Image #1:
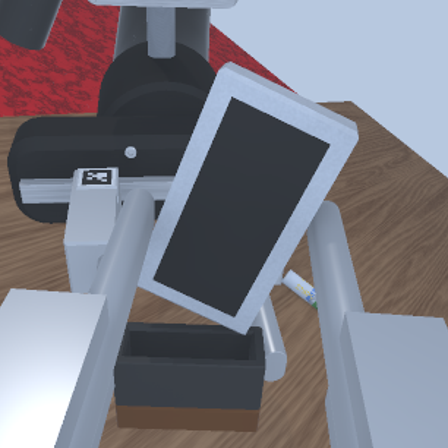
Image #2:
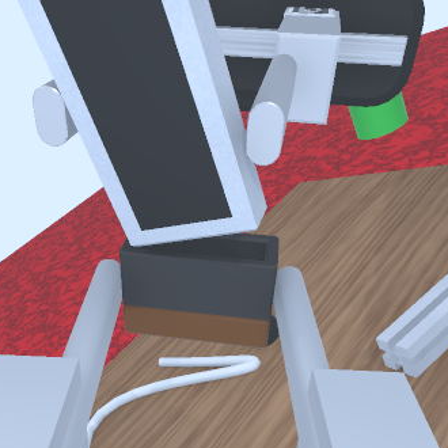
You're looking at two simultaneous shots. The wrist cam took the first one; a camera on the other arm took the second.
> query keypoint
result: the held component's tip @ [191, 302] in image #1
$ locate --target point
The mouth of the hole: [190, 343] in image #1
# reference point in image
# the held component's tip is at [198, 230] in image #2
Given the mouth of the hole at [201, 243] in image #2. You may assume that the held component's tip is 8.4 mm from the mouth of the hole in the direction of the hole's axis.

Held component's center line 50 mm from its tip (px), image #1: [264, 154]
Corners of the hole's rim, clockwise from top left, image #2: [142, 229], [267, 240], [265, 259], [133, 247]

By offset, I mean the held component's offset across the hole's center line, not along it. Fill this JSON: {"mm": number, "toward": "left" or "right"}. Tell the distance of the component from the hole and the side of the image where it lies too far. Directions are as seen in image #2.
{"mm": 0.9, "toward": "left"}

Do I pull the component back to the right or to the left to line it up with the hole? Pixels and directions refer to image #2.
right

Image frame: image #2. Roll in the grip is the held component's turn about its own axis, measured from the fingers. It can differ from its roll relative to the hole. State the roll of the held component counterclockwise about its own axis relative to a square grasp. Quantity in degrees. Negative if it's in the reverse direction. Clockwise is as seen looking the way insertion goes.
-7.7
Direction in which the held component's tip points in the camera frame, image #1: [-0.39, 0.77, 0.51]

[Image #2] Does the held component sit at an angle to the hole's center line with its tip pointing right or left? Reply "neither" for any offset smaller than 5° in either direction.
Right
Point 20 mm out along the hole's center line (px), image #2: [203, 175]
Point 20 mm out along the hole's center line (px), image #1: [191, 288]
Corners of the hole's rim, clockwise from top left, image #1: [129, 328], [251, 332], [253, 358], [124, 354]
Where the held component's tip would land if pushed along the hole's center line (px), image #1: [190, 324]
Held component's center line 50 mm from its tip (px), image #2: [120, 24]

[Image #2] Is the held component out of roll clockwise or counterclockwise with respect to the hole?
Clockwise

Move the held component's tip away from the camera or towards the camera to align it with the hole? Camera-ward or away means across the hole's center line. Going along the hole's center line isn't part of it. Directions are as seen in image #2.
Away

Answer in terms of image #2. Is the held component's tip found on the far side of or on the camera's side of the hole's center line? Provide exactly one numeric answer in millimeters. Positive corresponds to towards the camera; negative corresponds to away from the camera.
+8.5
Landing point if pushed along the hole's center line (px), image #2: [197, 258]
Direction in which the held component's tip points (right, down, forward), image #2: [0.33, 0.77, 0.54]

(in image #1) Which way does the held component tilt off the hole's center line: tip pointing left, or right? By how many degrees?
Left, 20.3°
